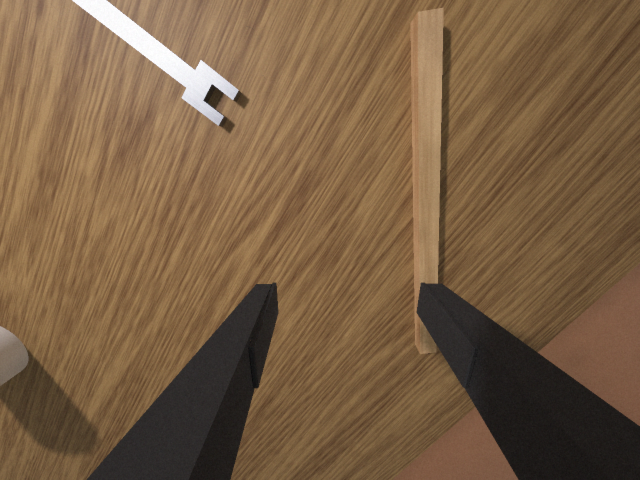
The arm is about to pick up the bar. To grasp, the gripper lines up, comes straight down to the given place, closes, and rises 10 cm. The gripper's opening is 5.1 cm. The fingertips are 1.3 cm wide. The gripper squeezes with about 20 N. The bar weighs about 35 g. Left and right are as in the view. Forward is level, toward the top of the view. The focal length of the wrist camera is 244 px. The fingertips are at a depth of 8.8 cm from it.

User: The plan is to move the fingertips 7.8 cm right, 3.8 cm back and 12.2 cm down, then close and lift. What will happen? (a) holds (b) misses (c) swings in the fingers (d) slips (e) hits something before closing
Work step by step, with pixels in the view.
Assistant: Open fingertips: (391, 260) and (448, 260)
Their height above the table: 0.6 cm
Way in: clear.
The fingers overlap it by 0.7 cm from their tips.
Width at the pads: 1.7 cm
Once gripped, the pads press on it about 5° from head-on.
Weight: about 35 g
Center of mass: (425, 217), 3.9 cm horizontally from the middle of where it's gripped
The pads can hold that.
Answer: a

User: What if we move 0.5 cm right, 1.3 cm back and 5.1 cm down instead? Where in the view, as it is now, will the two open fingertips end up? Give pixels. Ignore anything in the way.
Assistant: (302, 269) and (391, 269)

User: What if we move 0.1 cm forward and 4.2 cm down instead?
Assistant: (290, 251) and (387, 251)

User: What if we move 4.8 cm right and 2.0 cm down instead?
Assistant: (393, 272) and (509, 272)

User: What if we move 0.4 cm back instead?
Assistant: (278, 306) and (416, 306)
